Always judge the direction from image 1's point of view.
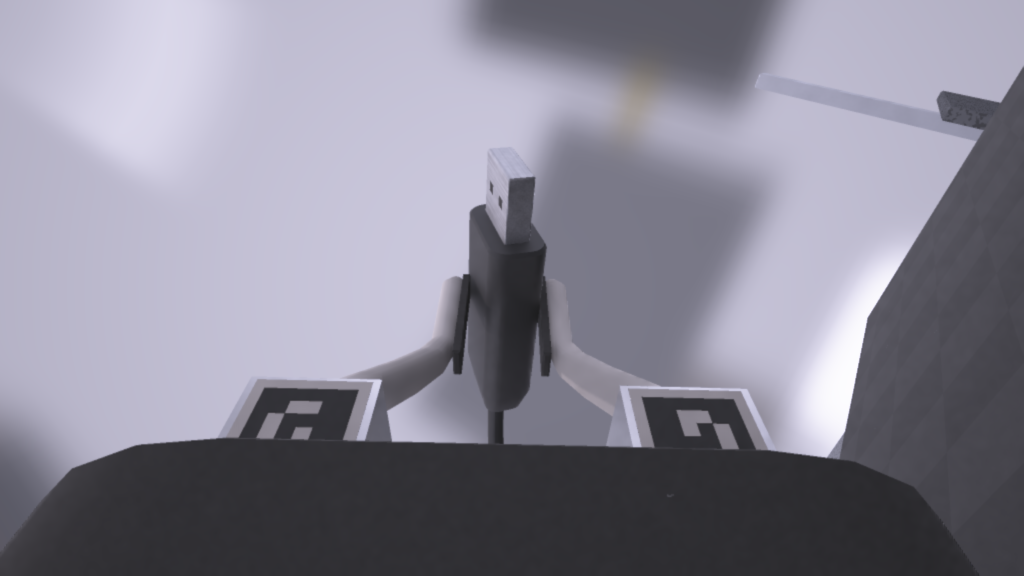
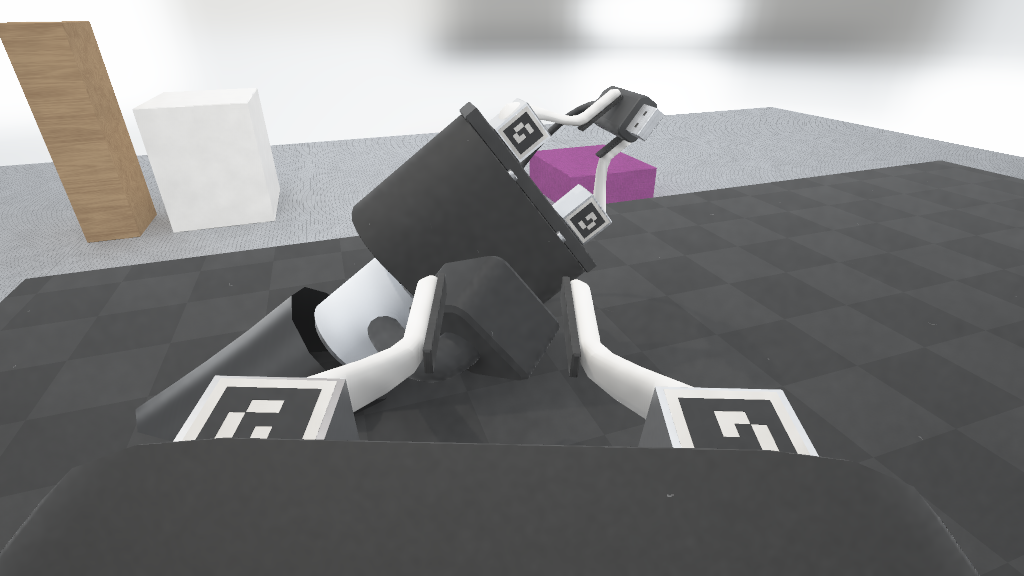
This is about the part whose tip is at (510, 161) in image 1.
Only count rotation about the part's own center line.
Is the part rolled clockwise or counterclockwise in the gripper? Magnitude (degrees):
17.9 deg counterclockwise
